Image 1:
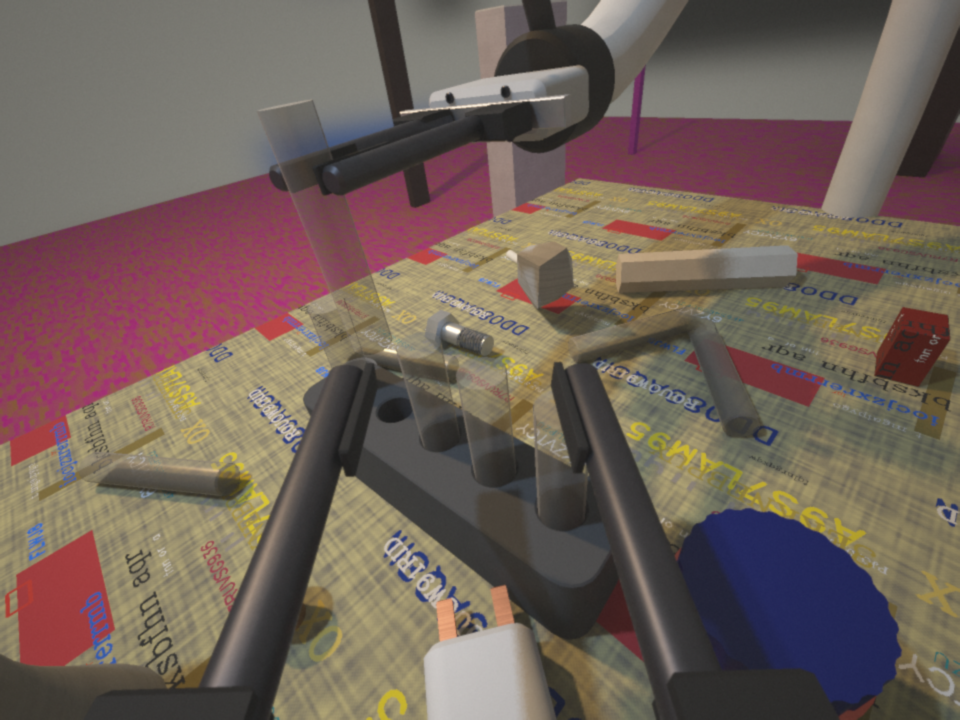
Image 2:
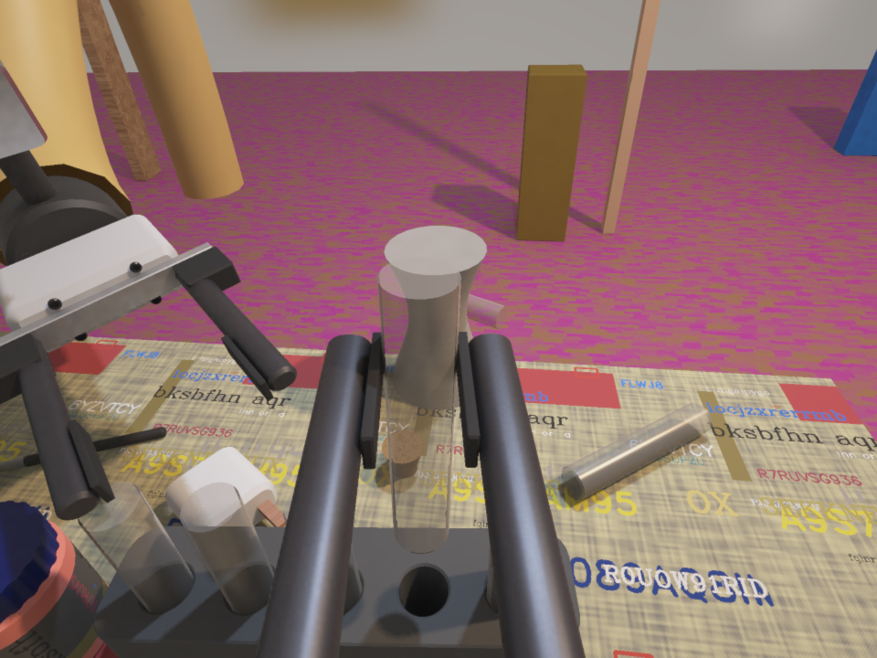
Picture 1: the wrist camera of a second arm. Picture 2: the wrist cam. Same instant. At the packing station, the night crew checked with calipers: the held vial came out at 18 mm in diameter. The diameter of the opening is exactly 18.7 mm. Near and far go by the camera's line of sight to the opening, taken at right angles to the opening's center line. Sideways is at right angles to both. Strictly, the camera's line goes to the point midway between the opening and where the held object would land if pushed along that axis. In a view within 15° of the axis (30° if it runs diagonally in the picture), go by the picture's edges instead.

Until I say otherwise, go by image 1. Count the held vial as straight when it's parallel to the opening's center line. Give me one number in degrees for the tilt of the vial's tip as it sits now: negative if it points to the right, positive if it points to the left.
-2°

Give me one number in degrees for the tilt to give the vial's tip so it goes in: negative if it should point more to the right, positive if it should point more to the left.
+2°

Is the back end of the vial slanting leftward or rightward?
It slants leftward.

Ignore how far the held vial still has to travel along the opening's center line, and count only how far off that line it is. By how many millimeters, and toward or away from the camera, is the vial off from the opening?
1 mm away from the camera.

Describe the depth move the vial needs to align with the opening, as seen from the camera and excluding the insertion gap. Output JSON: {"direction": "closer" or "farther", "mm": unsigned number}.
{"direction": "closer", "mm": 1}

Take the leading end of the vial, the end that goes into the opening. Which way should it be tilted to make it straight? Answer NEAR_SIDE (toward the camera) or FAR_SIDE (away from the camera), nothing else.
FAR_SIDE

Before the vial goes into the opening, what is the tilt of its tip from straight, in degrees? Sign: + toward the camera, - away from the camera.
+2°
